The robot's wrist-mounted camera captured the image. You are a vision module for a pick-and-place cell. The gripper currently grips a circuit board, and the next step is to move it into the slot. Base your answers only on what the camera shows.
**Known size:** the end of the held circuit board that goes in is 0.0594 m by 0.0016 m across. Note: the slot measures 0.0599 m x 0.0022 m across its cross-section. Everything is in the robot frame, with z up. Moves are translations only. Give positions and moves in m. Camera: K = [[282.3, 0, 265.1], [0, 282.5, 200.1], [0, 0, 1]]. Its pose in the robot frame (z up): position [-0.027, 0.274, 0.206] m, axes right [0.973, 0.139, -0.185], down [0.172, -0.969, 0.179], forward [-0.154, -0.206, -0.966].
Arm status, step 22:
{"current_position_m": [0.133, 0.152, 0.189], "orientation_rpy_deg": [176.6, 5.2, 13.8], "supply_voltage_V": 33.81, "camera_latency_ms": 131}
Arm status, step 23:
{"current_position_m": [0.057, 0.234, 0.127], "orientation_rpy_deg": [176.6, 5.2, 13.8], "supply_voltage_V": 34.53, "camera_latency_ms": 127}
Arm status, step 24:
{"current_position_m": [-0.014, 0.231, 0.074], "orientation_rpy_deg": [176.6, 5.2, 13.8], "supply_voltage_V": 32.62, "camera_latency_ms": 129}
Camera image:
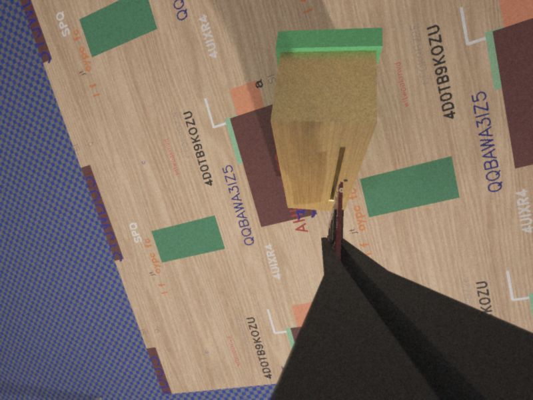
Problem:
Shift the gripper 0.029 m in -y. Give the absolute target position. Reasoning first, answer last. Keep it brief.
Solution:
Now at [-0.014, 0.231, 0.074]
Move by [0.000, -0.029, 0.000]
x: -0.014 + 0.000 = -0.014
y: 0.231 - 0.029 = 0.202
z: 0.074 + 0.000 = 0.074
So: [-0.014, 0.202, 0.074]

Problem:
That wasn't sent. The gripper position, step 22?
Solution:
[0.133, 0.152, 0.189]

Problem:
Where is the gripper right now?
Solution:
[-0.014, 0.231, 0.074]
